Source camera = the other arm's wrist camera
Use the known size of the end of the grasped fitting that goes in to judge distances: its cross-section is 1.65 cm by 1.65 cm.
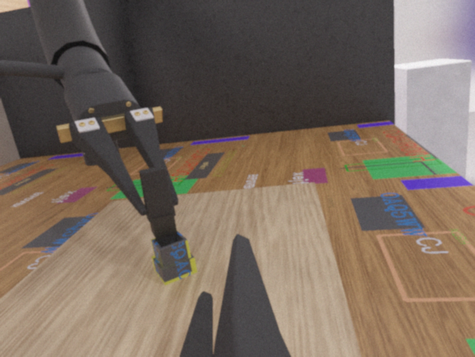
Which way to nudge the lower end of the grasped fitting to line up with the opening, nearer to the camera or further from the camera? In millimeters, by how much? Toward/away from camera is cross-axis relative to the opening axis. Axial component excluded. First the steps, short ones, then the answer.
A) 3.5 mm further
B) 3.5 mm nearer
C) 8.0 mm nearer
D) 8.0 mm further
Tip at x=164, y=233, opening at x=168, y=239
Gap along the axis ≈ 2.1 mm
Pushed straight in, it lands at x=164, y=235
Its miss has a component of 4.4 px further from the camera
Scale that way ≈ 0.55 px/mm
Offset = 4.4 / 0.55 = 8.0 mm
=> C
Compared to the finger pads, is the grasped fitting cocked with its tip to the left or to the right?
left
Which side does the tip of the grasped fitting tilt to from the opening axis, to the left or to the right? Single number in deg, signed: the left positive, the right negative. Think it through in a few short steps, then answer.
Tip at x=164, y=233
50 mm back along its center line: x=152, y=170
If it were straight, that would be at x=151, y=171
The difference has a component of 1.9 px to the right
At about 1.4 px/mm, that's 1.9 / 1.4 = 1.4 mm
Its tail end leans asin(1.4 / 50) = 2° that way, so its tip points to the left
=> 2
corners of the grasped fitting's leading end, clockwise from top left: x=152, y=232, x=171, y=227, x=176, y=234, x=156, y=239
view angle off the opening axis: 65°
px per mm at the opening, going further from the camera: 0.6
